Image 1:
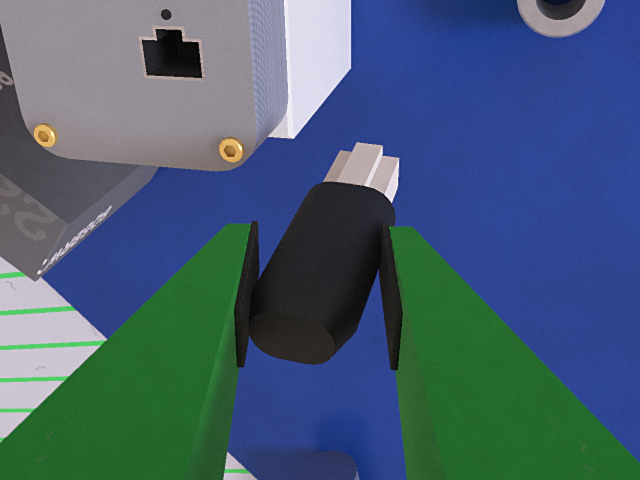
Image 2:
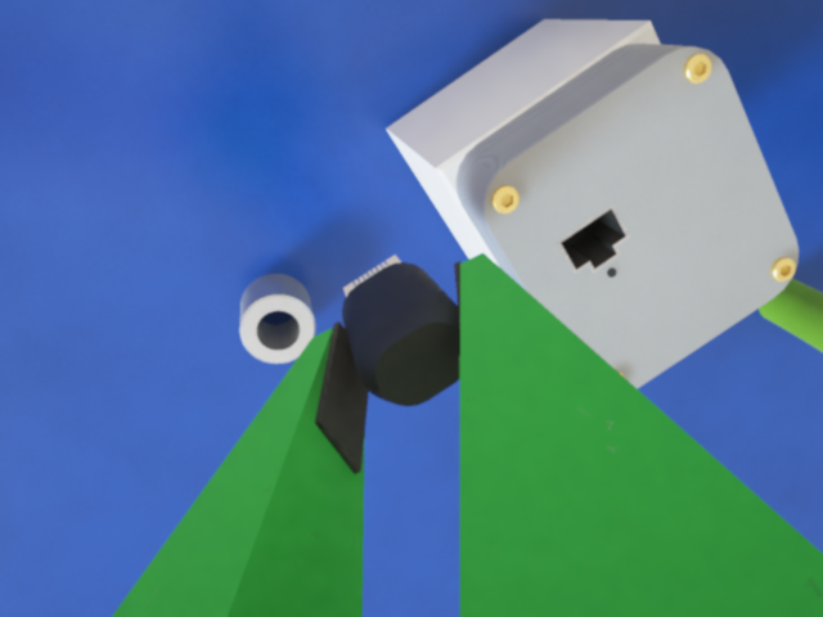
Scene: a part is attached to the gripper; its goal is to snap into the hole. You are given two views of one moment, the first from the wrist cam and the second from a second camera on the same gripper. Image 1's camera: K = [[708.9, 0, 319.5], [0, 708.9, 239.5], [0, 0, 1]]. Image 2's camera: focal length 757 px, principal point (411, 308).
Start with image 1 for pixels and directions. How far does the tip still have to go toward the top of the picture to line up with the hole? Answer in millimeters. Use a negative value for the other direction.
17.9

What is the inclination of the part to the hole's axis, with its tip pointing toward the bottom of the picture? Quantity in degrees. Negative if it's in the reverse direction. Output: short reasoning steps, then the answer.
Tip at (369, 168)
30 mm back along its center line: (327, 260)
If it were straight, that would be at (332, 241)
The difference has a component of 20.5 px toward the bottom of the picture
At about 5.4 px/mm, that's 20.5 / 5.4 = 3.8 mm
Its rear end leans asin(3.8 / 30) = 7° that way, so its tip points toward the top of the picture
=> -7

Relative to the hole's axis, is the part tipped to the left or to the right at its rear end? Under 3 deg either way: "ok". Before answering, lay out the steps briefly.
Tip at (369, 168)
30 mm back along its center line: (327, 260)
If it were straight, that would be at (332, 241)
The difference has a component of 5.9 px to the left
At about 6.1 px/mm, that's 5.9 / 6.1 = 1.0 mm
Its rear end leans asin(1.0 / 30) = 2° that way, so its tip points to the right
=> ok

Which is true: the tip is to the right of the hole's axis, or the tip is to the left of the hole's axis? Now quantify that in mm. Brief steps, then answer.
Tip at (369, 168), hole at (172, 58)
Gap along the axis ≈ 2.6 mm
Pushed straight in, it lands at (371, 163)
Its miss has a component of 197.5 px to the right
Scale that way ≈ 4.83 px/mm
Offset = 197.5 / 4.83 = 40.9 mm
=> right, 40.9 mm

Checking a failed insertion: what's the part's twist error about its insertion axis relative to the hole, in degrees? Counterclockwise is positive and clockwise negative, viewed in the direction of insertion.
-2°

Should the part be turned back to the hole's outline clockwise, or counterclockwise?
counterclockwise
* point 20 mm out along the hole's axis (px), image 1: (122, 88)
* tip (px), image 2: (378, 285)
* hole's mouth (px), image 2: (593, 239)
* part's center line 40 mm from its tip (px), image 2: (412, 345)
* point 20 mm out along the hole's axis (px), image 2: (641, 270)
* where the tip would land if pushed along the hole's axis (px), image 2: (376, 281)
